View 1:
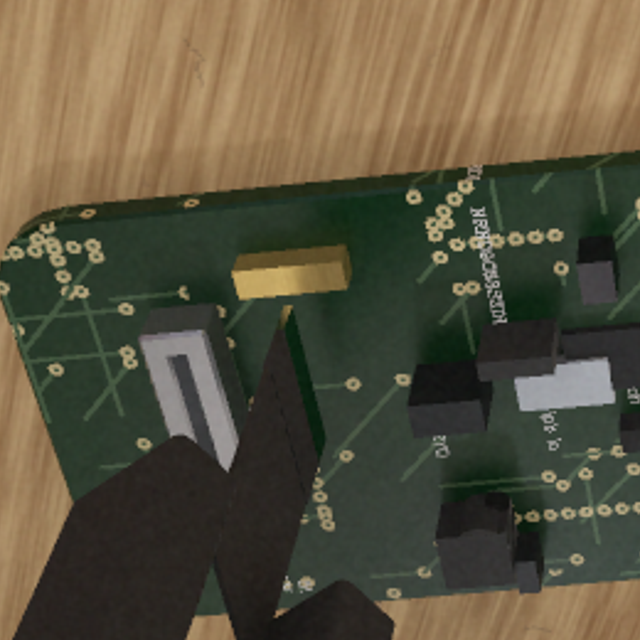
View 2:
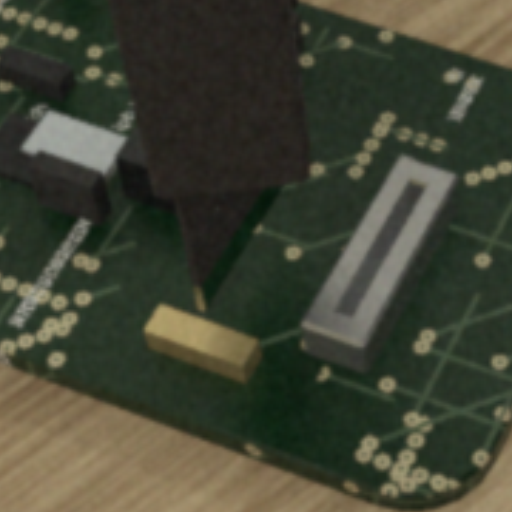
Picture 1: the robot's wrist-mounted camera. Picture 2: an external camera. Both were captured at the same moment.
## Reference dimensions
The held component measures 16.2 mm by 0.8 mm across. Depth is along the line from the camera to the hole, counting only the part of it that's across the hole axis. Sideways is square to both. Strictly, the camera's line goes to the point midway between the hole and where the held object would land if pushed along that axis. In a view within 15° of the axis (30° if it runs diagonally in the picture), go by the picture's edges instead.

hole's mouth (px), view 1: [197, 425]
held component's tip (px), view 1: [305, 373]
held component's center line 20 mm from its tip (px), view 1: [263, 508]
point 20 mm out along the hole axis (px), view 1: [145, 563]
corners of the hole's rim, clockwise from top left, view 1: [169, 358], [184, 356], [225, 490], [210, 491]
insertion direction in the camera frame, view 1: [0.00, -0.49, 0.87]
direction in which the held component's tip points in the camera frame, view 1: [0.00, -0.49, 0.87]
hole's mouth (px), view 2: [381, 246]
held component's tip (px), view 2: [241, 246]
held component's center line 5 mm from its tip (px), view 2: [236, 215]
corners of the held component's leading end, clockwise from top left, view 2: [276, 183], [284, 186], [205, 311], [197, 308]
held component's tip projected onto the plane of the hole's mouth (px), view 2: [242, 251]
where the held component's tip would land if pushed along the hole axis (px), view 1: [307, 368]
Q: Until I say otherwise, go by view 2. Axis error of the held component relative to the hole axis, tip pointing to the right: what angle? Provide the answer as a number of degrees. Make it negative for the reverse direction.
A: 0.0
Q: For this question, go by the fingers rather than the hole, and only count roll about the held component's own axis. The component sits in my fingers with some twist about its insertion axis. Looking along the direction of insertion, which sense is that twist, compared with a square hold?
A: Clockwise
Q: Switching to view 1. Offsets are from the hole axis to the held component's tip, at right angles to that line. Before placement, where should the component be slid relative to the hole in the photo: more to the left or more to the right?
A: It should be slid more to the left.
